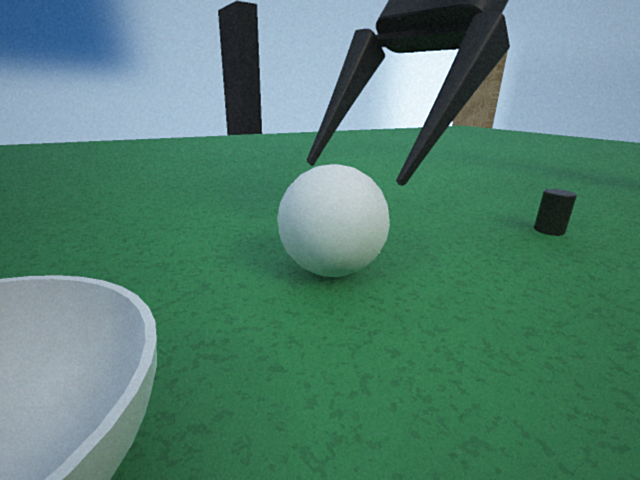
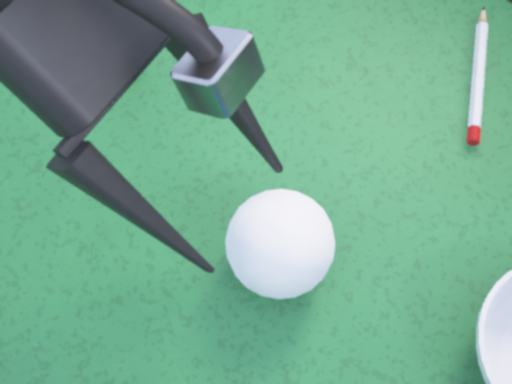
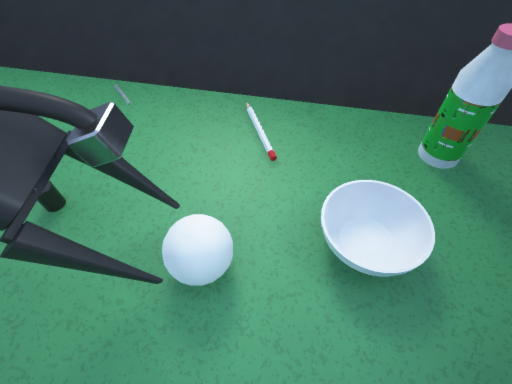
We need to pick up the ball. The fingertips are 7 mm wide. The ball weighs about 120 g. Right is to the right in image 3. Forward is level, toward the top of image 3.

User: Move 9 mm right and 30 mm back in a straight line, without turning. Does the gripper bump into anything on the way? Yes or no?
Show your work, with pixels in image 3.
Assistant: Path of the gripper's tip: [170, 241] to [175, 270]
Height above the table: 64 mm to 64 mm
After 16 mm, a finger hits the ball at [178, 221].
Answer: Yes
